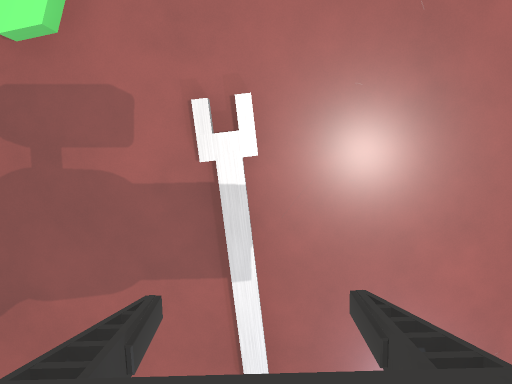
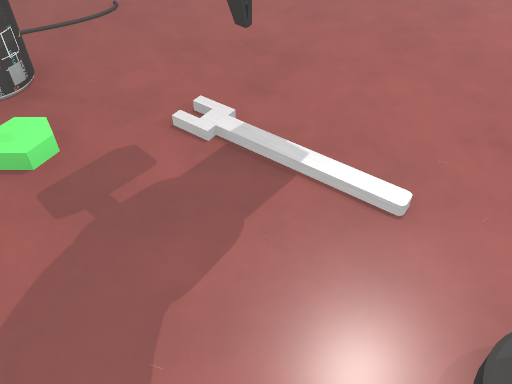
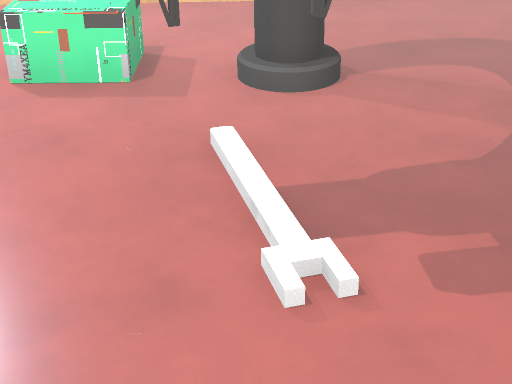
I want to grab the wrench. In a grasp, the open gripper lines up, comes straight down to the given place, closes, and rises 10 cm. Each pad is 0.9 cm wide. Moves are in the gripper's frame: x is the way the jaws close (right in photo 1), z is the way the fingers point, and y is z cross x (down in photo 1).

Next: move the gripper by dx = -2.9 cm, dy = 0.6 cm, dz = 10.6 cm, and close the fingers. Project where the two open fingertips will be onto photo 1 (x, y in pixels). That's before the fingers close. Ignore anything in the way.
(159, 242) and (262, 240)

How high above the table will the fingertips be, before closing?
0.8 cm

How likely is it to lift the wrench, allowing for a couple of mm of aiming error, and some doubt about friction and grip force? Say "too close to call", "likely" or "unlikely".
too close to call

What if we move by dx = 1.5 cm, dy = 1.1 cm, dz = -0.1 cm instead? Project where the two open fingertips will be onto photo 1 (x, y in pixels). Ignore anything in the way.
(204, 334) and (390, 329)

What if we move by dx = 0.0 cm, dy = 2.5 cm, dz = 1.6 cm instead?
(175, 345) and (338, 341)

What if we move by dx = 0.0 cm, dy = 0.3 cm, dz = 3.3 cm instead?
(181, 279) and (330, 275)

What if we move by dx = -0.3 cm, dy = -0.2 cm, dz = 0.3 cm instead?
(156, 298) and (339, 293)
